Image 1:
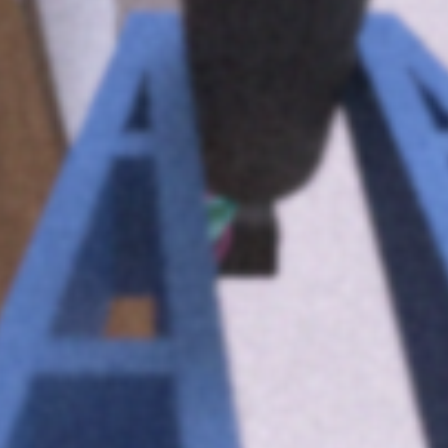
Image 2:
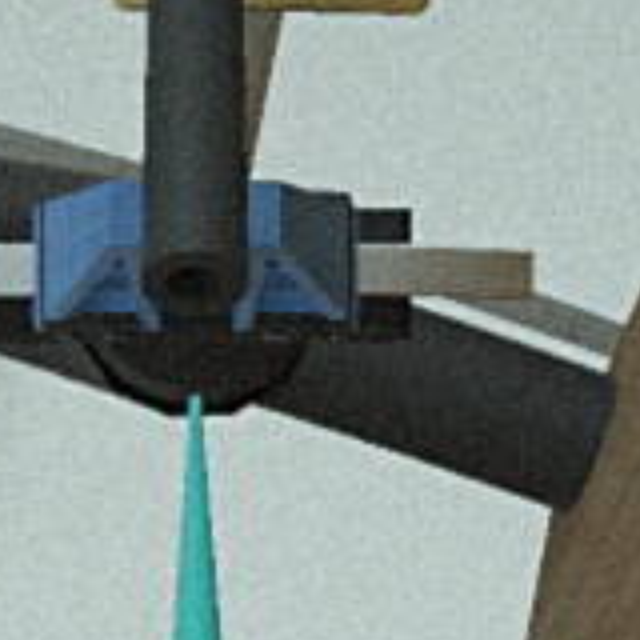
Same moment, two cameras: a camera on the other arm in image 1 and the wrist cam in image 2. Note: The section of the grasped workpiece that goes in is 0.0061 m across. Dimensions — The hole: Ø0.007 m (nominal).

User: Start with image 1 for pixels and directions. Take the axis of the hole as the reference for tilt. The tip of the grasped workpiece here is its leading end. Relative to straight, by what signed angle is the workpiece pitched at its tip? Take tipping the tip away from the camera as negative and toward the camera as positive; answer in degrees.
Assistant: +19°
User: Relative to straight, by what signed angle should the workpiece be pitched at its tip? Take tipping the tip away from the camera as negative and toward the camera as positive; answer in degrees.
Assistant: -19°
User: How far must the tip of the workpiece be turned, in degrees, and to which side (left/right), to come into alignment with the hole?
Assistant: 5 degrees, left
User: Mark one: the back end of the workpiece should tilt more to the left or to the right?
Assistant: right
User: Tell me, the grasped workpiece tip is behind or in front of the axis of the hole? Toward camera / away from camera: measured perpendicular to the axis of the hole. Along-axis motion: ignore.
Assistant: behind
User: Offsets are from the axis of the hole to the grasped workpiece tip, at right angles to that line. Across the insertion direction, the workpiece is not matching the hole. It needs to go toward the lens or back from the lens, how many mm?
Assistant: Toward the lens, 1 mm.
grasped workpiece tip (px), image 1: (231, 204)
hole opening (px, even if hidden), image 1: (249, 133)
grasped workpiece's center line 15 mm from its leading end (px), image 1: (217, 213)
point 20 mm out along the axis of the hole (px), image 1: (231, 224)
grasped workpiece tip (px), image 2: (195, 399)
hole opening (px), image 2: (194, 284)
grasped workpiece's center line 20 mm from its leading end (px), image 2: (196, 508)
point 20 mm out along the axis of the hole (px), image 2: (194, 418)
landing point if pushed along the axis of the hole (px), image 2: (195, 278)
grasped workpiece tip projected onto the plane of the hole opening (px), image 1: (247, 120)
